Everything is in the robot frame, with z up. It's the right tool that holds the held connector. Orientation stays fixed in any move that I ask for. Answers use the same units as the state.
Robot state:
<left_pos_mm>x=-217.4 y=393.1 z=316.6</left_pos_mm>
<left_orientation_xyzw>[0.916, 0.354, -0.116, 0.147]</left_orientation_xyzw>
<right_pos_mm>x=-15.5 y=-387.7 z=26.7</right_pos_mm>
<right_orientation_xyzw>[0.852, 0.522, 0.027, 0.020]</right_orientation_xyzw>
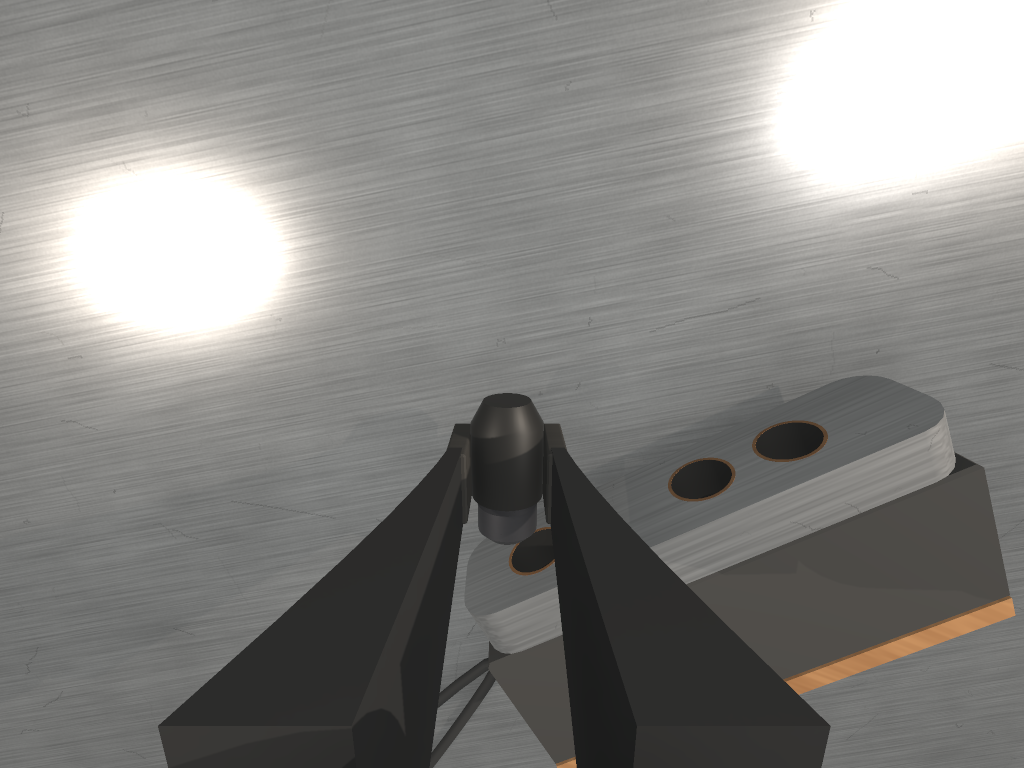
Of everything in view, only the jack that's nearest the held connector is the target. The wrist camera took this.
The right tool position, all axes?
x=-15.5 y=-387.7 z=26.7
